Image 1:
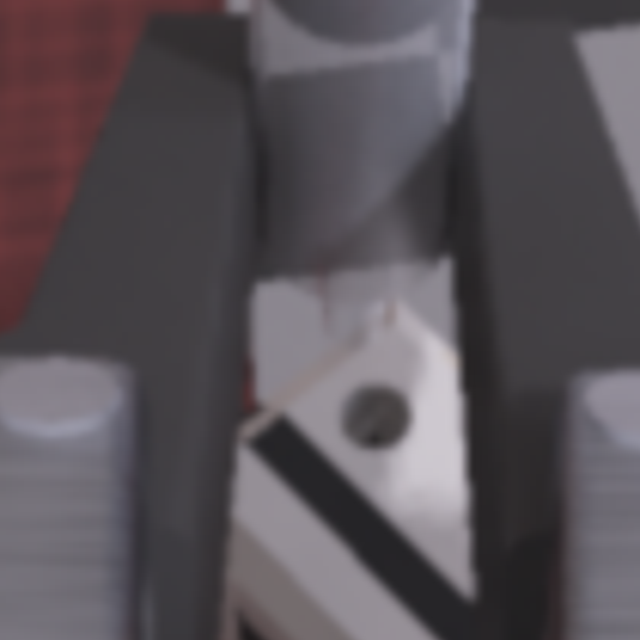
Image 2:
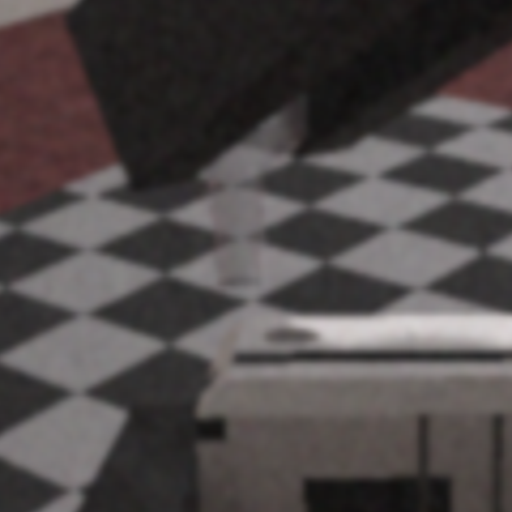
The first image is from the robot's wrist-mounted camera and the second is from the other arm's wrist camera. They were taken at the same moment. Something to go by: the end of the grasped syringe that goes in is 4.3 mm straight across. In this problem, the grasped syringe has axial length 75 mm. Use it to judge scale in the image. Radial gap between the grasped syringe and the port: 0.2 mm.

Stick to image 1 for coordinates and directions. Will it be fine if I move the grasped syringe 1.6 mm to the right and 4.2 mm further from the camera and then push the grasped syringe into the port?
Not yet. That move goes the wrong way. Shift the grasped syringe 1.6 mm to the right and 4.2 mm nearer to the camera. Then push it straight in.
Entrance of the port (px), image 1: (376, 416)
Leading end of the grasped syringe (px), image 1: (352, 325)
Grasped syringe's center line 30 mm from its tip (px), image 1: (359, 24)
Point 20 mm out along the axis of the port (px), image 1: (382, 245)
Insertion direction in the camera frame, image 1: [-0.08, 0.60, 0.80]
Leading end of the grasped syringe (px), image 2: (239, 283)
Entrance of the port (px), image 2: (290, 336)
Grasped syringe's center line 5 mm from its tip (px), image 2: (237, 222)
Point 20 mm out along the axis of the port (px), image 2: (285, 86)
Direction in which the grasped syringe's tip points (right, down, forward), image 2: [-0.01, 0.94, 0.33]
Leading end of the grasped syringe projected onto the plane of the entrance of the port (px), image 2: (240, 330)
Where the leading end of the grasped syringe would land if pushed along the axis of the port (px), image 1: (352, 356)
